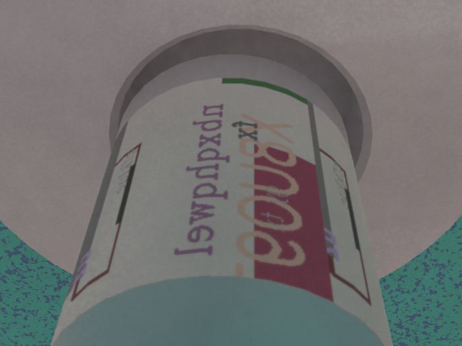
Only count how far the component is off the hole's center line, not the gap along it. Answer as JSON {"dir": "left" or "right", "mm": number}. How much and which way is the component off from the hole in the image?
{"dir": "left", "mm": 1.9}
